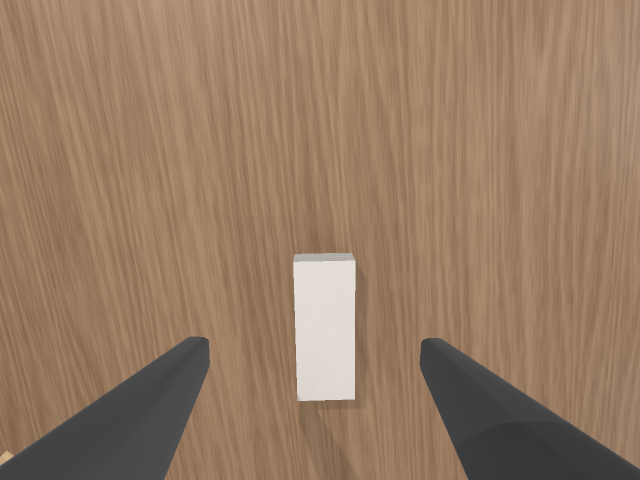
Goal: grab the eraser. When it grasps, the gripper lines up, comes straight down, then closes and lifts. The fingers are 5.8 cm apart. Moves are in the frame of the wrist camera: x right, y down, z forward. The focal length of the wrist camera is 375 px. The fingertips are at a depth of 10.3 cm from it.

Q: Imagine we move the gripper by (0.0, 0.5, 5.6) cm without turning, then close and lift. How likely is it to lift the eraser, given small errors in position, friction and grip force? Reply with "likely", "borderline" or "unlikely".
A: likely

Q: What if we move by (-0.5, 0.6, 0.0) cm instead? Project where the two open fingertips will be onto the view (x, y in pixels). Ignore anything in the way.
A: (190, 374) and (401, 375)

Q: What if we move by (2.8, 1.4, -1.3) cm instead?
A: (312, 426) and (552, 426)
